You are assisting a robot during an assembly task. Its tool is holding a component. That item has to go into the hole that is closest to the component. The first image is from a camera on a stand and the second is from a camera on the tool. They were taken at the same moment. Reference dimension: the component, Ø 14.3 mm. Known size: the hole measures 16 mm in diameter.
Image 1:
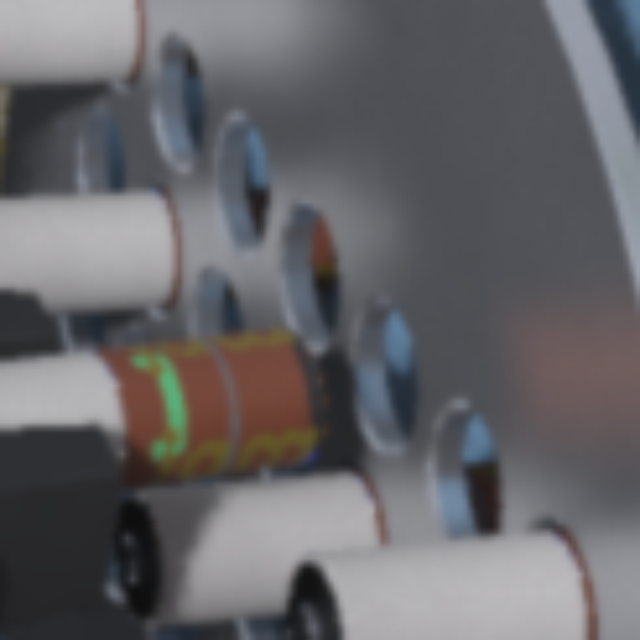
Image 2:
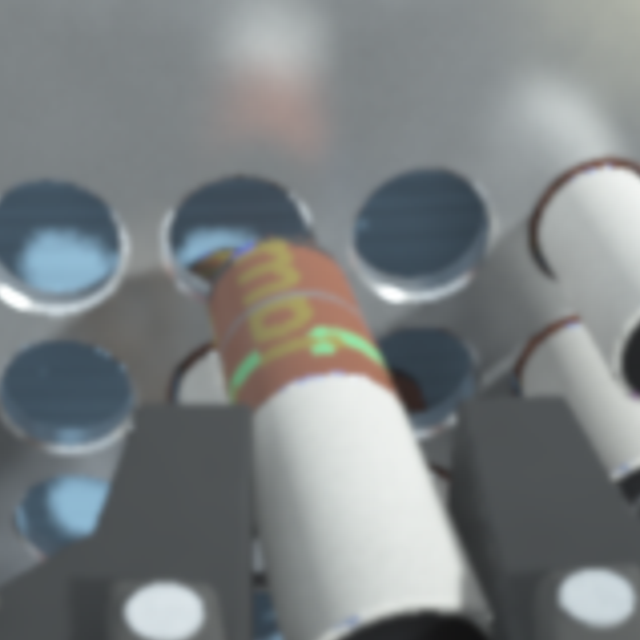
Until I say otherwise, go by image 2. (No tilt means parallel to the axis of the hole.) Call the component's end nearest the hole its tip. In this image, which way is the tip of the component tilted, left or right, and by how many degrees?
Left, 5 degrees
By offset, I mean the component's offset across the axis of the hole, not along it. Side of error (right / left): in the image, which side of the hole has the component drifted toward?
Right
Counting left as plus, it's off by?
-3 mm
